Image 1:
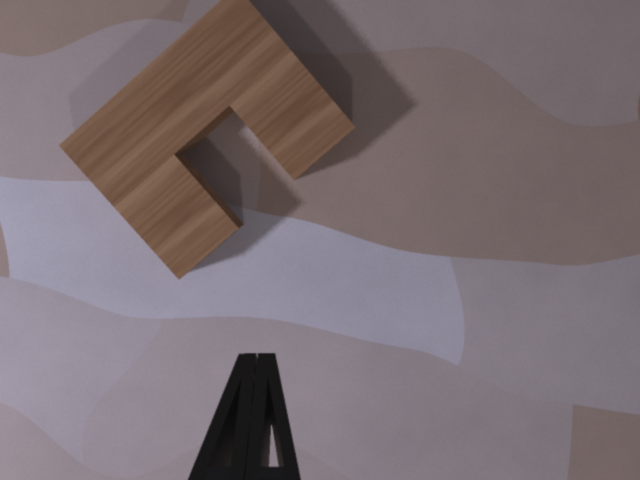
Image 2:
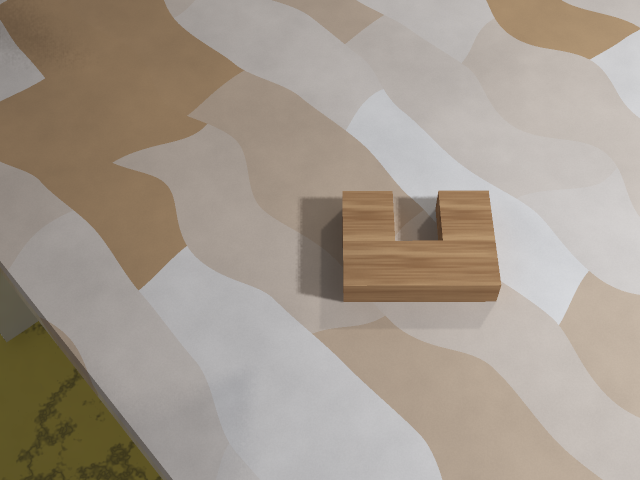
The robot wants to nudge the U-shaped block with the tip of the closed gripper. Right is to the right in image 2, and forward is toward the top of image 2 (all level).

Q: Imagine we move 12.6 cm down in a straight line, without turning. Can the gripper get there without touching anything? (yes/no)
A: yes
